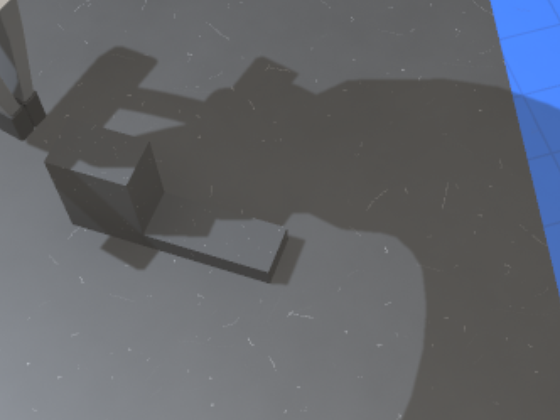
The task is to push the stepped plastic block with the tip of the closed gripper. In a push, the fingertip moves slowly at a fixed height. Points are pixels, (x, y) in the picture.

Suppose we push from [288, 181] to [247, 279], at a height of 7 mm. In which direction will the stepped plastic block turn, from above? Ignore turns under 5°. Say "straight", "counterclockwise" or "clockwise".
clockwise
